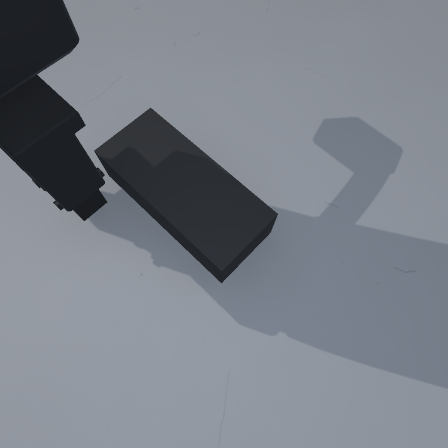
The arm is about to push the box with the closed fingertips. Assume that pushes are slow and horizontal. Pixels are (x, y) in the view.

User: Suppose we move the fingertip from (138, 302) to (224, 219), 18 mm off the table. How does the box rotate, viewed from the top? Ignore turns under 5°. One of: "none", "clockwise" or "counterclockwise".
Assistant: counterclockwise
